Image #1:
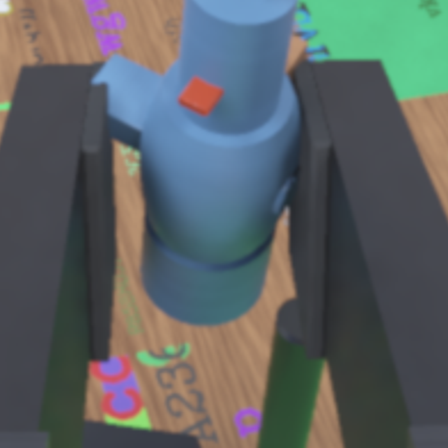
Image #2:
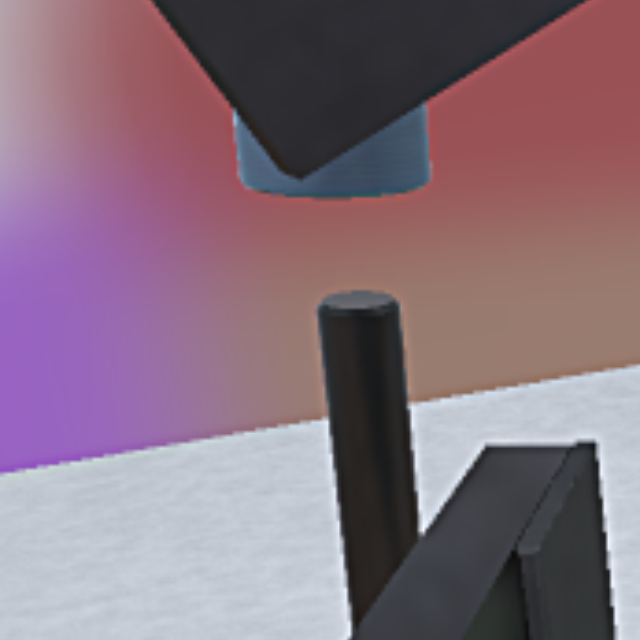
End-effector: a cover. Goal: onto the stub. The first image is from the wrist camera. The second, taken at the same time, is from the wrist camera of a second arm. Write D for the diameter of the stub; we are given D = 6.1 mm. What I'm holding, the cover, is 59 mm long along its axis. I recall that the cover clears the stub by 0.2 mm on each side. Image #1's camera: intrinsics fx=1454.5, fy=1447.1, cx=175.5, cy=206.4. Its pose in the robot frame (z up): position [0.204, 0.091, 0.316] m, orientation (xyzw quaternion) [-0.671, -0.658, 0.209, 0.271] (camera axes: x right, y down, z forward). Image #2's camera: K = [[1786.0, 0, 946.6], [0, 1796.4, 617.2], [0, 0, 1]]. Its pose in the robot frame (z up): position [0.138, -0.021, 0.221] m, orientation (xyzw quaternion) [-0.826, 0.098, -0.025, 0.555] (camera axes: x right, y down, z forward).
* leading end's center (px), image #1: [202, 272]
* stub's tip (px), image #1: [304, 318]
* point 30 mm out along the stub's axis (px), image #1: [336, 146]
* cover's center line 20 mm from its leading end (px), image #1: [219, 152]
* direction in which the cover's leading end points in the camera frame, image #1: [-0.06, 0.55, 0.83]
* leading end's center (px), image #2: [337, 183]
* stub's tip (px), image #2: [357, 299]
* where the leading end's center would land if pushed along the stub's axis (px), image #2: [353, 341]
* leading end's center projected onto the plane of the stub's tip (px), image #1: [199, 328]

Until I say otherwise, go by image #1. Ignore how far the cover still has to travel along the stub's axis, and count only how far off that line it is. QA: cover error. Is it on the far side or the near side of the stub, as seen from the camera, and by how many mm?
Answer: Near side, 2.7 mm

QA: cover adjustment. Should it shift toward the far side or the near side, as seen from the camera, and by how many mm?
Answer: Far side, 2.7 mm

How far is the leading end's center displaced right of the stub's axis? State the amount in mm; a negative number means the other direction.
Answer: -10.7

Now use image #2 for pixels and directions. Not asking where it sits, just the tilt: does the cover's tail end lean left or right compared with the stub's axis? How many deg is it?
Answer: 0.9° right
